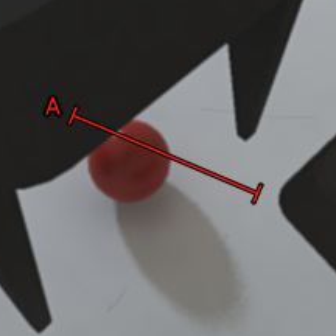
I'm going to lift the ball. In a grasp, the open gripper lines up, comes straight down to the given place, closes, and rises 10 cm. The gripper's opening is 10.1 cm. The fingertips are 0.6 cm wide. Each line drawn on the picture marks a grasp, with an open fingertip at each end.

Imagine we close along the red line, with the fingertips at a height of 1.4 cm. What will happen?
It slips out as the fingers close.
